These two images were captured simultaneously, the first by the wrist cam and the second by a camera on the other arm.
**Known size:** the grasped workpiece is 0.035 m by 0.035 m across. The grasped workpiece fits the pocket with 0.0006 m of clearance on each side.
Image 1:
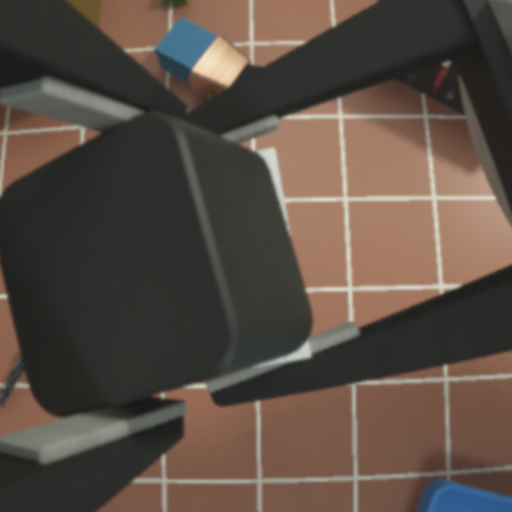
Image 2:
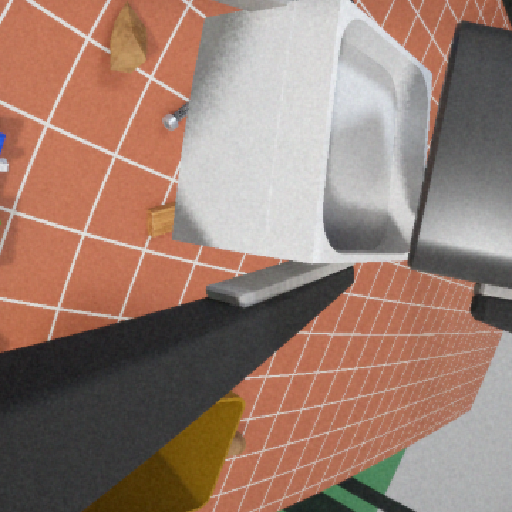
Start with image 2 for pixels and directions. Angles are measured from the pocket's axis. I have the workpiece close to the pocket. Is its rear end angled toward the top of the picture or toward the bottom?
Bottom
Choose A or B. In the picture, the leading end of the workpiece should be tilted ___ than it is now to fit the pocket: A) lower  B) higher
A
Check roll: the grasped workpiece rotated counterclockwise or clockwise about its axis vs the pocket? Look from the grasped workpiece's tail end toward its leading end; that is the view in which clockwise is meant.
Counterclockwise
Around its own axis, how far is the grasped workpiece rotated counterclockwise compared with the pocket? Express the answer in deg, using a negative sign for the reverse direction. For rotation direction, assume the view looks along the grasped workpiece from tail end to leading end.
8
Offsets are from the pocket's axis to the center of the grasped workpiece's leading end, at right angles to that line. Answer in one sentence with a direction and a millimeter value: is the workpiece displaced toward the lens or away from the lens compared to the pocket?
It is displaced 3 mm toward the lens.
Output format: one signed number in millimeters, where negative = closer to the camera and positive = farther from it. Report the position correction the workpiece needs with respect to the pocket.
3
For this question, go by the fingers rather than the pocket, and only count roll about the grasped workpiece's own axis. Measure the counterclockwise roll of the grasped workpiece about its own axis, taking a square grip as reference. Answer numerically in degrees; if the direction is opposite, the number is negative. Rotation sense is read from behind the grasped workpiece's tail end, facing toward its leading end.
18
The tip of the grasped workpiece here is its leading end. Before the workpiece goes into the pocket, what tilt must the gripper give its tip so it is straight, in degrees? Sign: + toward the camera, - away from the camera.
-21°
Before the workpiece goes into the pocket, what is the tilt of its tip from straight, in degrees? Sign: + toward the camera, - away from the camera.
+21°
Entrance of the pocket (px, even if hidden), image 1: [188, 271]
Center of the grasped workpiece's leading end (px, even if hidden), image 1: [199, 271]
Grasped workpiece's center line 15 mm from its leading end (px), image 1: [150, 271]
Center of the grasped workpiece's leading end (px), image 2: [431, 144]
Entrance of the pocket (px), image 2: [385, 147]
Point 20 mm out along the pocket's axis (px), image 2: [501, 147]
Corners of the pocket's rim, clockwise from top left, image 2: [345, 4], [429, 77], [416, 253], [318, 253]
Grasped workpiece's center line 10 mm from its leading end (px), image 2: [492, 157]
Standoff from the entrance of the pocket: 9 mm
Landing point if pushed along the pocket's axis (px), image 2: [378, 144]
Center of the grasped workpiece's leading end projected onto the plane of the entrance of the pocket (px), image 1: [203, 268]
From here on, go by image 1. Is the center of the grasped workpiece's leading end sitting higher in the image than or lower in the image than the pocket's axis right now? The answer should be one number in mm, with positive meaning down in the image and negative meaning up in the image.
-1
